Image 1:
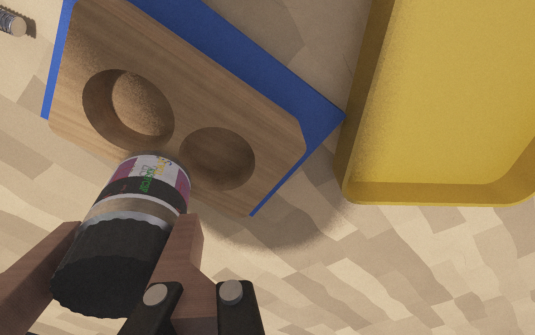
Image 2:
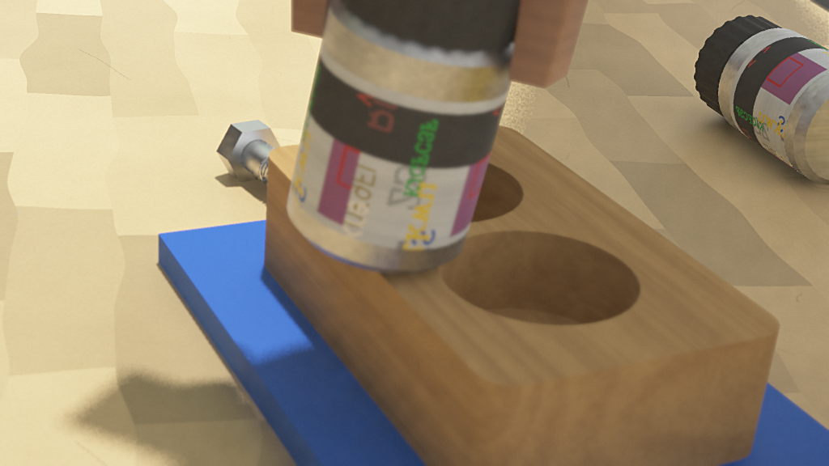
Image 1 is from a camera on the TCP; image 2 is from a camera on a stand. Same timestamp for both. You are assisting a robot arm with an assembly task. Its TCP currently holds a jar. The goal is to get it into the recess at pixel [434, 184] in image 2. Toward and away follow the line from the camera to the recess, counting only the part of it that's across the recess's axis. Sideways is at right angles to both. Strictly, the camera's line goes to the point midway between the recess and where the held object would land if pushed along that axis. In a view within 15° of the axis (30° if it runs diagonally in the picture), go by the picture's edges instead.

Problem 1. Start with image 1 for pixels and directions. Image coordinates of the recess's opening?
(130, 115)
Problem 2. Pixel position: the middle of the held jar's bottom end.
(155, 178)
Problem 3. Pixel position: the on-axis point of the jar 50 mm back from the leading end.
(116, 286)
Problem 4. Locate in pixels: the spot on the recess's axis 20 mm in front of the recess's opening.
(101, 140)
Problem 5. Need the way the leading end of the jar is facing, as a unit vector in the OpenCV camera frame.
[-0.18, -0.54, 0.82]
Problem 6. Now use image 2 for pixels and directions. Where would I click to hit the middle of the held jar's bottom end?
(373, 231)
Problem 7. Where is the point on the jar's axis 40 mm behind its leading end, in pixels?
(430, 6)
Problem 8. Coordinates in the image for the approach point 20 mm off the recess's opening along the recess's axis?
(444, 81)
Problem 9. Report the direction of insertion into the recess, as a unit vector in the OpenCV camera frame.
[-0.08, 0.90, 0.43]
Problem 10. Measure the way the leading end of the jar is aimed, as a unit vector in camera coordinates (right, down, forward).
[-0.23, 0.85, 0.47]
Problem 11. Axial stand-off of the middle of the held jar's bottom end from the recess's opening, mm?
2 mm
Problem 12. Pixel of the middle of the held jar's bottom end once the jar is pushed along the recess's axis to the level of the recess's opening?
(372, 243)
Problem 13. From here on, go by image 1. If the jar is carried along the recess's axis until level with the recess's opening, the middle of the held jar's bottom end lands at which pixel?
(157, 175)
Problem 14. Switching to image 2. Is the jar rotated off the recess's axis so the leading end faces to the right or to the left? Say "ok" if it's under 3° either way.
left
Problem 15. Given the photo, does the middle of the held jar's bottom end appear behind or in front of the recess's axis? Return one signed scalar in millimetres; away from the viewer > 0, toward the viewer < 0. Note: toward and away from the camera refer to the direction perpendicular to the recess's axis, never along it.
-27
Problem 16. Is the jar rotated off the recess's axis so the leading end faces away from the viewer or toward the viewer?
away
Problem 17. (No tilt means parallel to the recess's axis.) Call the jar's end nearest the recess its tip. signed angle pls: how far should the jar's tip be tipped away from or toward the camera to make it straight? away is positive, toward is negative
-3°
